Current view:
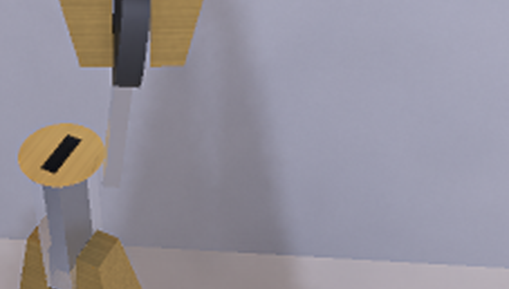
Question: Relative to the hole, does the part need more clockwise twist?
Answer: Yes.

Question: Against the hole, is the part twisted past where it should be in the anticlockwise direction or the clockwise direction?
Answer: anticlockwise

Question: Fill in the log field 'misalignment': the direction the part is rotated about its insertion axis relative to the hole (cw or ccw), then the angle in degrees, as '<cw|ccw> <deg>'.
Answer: ccw 29

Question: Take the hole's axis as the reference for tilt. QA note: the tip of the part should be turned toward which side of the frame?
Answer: Right

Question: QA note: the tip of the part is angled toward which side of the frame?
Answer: Left

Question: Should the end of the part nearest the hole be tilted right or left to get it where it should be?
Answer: right

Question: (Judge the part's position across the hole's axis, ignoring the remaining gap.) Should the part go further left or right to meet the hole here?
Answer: left

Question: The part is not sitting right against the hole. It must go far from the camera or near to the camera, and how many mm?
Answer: Far from the camera, by 7.4 mm.

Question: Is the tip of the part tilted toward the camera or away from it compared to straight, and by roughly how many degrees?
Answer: Away from the camera, 4°

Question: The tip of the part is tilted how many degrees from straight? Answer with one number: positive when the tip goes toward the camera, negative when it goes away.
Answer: -4°
